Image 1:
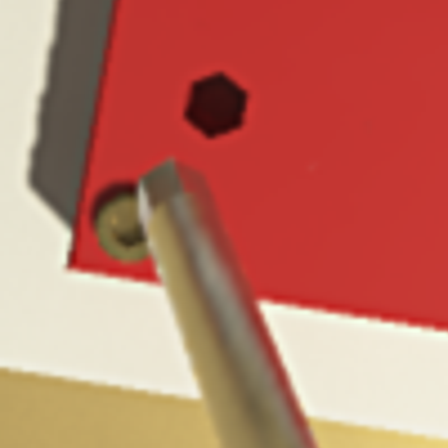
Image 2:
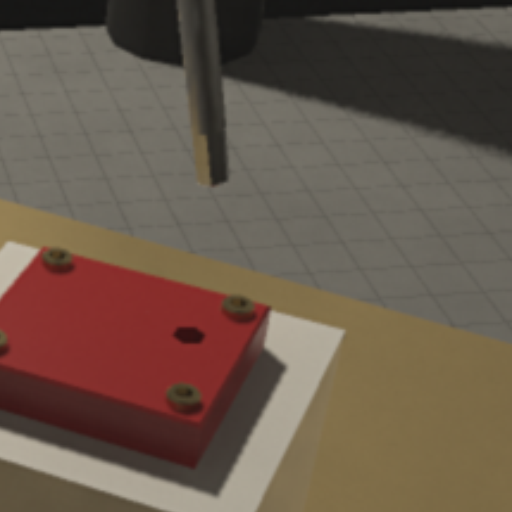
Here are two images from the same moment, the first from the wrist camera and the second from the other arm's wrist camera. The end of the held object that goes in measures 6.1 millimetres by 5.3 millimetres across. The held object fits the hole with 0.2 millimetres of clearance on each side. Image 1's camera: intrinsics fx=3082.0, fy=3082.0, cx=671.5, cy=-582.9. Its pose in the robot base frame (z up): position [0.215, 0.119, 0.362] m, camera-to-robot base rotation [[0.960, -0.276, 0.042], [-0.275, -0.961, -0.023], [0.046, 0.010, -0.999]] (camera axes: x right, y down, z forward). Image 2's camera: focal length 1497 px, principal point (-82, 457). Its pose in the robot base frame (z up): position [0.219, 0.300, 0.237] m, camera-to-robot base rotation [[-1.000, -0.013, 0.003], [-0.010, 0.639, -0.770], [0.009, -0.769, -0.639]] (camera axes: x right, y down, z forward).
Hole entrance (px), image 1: (215, 105)
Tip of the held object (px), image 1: (170, 191)
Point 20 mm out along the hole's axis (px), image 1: (192, 158)
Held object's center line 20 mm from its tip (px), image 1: (201, 272)
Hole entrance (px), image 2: (189, 335)
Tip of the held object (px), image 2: (213, 181)
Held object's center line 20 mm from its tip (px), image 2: (203, 73)
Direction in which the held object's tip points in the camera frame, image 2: [0.19, 0.83, 0.53]
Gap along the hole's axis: 34.0 mm
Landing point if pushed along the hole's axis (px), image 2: (189, 337)
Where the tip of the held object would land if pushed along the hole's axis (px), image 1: (212, 97)

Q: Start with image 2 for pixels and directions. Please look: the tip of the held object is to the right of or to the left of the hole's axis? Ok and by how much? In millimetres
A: Right, 0.2 mm

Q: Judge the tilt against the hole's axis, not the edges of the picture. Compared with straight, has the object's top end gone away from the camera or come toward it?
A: Away

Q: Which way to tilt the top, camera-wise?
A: Toward the camera.

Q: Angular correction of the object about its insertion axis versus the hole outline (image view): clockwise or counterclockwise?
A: clockwise

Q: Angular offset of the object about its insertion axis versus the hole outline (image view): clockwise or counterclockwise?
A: counterclockwise

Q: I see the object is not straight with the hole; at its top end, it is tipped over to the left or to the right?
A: It is tipped to the left.

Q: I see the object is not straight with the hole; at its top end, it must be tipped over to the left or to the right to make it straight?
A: It must be tipped to the right.

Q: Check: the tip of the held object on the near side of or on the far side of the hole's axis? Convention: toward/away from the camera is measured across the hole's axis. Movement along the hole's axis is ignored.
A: Near side

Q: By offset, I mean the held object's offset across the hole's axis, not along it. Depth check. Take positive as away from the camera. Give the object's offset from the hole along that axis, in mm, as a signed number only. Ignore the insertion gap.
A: -0.8

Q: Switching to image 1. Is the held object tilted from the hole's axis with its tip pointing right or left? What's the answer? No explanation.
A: Left
